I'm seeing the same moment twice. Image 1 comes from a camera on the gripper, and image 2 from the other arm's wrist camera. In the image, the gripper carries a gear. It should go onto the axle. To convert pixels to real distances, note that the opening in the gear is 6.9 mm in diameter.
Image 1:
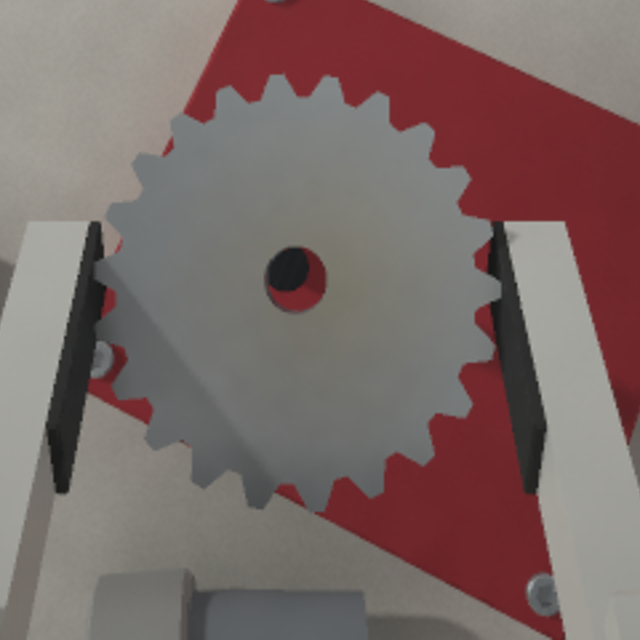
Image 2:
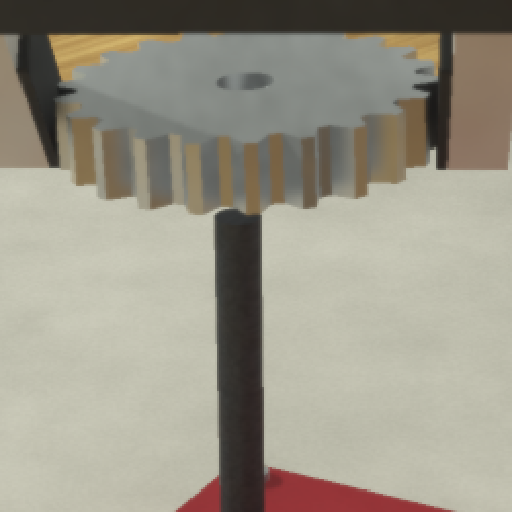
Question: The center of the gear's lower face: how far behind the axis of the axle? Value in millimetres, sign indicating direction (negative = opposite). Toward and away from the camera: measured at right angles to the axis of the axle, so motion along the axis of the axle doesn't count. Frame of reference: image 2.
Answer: -1
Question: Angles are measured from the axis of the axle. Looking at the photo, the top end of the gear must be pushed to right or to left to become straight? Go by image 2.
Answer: right
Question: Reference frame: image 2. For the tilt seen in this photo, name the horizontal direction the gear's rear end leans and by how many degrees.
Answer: Left, 2°
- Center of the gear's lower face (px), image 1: (297, 278)
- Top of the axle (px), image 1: (285, 267)
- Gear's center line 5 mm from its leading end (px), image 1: (296, 279)
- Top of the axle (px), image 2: (237, 216)
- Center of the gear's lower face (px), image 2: (248, 147)
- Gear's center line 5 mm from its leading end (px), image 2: (246, 106)
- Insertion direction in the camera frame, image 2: [0.04, 0.87, 0.48]
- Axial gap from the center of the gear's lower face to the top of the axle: 9 mm
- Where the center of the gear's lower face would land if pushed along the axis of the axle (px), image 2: (249, 219)
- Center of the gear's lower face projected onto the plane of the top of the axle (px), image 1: (297, 276)
